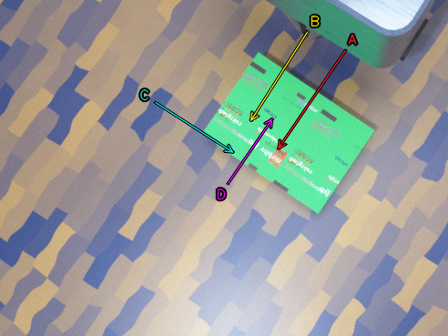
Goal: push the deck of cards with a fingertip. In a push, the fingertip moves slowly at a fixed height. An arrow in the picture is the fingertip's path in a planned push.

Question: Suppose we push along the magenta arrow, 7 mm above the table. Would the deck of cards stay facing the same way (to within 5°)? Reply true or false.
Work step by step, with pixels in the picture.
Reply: The push goes from (227, 183) to (272, 119).
In the picture, it goes mostly up.
The center of mass is at (289, 134).
The push's line passes left of the center of mass.
Pushing up, left of the center of mass, turns it clockwise.
Answer: false
